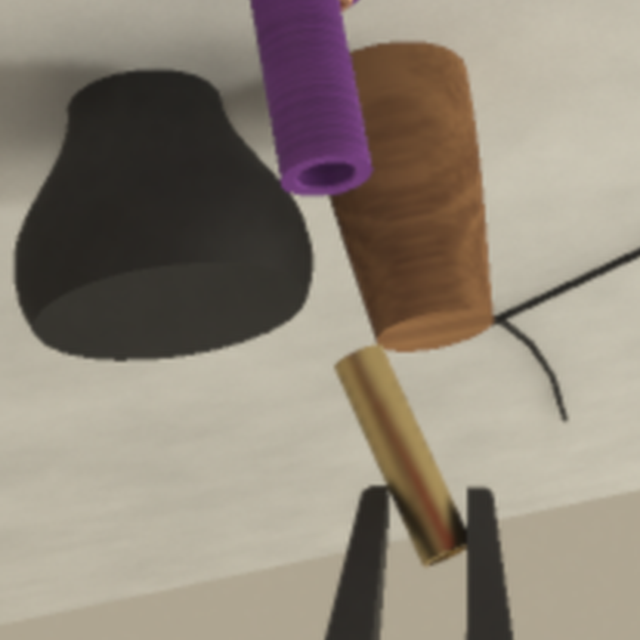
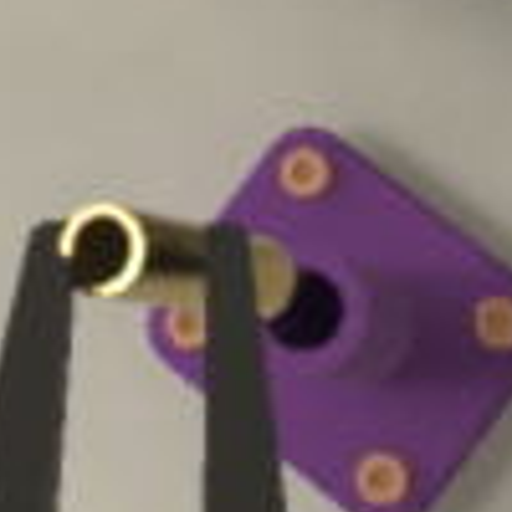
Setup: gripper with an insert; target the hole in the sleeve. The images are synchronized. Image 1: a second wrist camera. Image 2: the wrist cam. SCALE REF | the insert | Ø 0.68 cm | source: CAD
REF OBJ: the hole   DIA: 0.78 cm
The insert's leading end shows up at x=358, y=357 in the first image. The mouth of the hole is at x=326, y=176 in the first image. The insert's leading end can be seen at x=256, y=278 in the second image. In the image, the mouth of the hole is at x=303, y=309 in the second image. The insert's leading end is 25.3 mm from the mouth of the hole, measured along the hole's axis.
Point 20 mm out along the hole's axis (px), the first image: x=351, y=316
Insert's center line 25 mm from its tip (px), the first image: x=438, y=534
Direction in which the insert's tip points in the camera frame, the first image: [-0.42, -0.86, 0.28]
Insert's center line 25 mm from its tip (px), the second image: x=119, y=253
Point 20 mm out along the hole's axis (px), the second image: x=266, y=297
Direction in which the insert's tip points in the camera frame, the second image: [0.41, 0.22, 0.89]
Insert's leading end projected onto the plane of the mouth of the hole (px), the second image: x=304, y=295
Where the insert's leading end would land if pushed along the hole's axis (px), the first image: x=326, y=180

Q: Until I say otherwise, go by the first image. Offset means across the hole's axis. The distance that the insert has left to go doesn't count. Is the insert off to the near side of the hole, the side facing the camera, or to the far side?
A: far

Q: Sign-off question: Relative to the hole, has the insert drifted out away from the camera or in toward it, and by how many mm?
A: Out away from the camera, 1.3 mm

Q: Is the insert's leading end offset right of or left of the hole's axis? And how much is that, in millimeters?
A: Left, 0.1 mm

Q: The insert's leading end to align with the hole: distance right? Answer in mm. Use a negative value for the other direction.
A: 0.1

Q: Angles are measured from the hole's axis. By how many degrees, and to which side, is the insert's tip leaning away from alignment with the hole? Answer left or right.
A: 13 degrees, left
